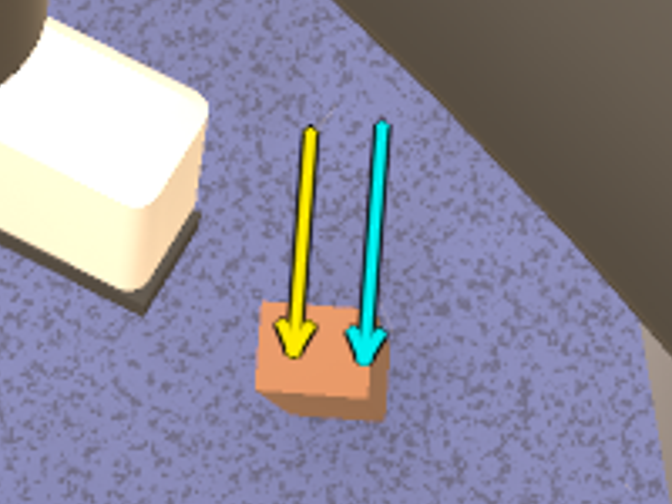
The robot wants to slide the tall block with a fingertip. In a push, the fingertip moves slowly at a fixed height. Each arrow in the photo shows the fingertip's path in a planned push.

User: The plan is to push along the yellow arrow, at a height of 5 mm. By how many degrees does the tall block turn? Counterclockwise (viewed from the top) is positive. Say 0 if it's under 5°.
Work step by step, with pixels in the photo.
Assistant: The push goes from (310, 132) to (293, 351).
In the photo, it goes mostly down.
The center of mass is at (328, 367). Projected to the push's height, it's at (339, 380).
The push's line passes left of the center of mass.
Pushing down, left of the center of mass, turns it counterclockwise.
Answer: 18
